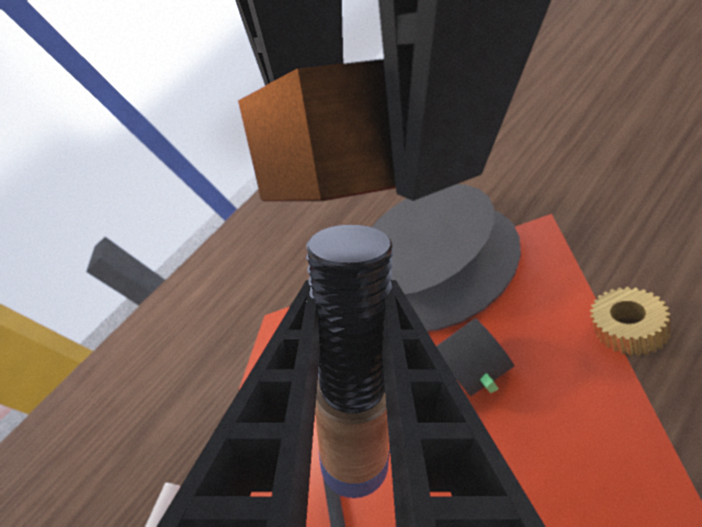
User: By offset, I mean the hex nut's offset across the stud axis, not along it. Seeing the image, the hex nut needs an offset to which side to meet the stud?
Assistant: The left
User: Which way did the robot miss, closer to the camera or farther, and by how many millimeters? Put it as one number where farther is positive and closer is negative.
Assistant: -3.4 mm
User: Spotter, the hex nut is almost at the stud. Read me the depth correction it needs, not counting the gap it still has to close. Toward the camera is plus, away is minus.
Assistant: -3.4 mm
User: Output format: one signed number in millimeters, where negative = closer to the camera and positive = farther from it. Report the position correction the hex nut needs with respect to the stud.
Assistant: 3.4
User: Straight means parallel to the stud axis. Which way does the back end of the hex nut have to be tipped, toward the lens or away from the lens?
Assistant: Toward the lens
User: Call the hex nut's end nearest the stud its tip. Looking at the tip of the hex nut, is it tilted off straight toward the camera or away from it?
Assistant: Toward
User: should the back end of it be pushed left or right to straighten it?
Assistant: right
